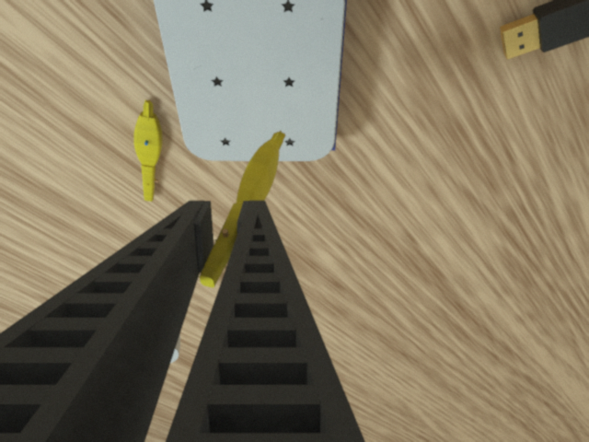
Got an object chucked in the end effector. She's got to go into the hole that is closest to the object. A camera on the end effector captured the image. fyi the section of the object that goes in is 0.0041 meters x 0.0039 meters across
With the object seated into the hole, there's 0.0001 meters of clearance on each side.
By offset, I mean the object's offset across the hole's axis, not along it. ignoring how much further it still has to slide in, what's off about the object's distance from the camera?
it's too close
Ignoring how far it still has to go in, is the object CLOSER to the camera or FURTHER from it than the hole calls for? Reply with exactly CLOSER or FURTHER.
CLOSER
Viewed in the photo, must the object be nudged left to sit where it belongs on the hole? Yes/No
No
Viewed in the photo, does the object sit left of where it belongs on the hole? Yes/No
Yes
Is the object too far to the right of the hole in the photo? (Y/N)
N
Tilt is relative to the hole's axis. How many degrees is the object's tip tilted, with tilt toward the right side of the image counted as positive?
17°
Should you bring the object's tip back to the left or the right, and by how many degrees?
The left, 17°
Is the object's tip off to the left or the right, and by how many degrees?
The right, 17°
